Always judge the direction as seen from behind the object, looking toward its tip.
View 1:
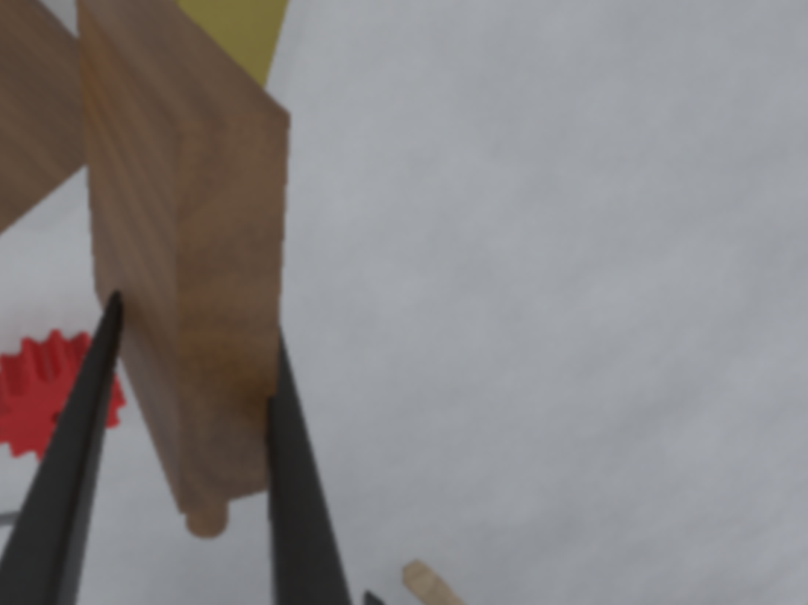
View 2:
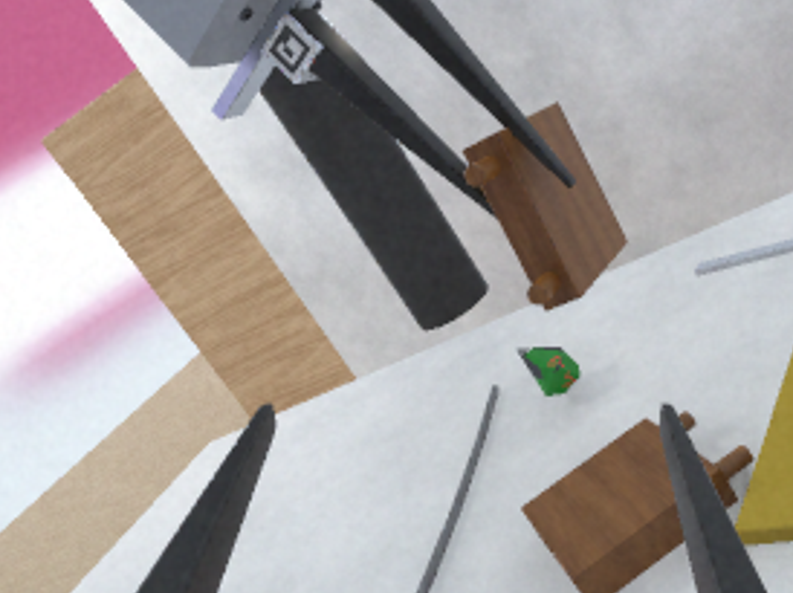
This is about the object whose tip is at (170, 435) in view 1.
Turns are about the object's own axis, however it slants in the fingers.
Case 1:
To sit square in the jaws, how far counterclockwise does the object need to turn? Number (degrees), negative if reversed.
-20
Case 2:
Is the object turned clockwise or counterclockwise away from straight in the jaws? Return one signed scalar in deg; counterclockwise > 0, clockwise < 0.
20
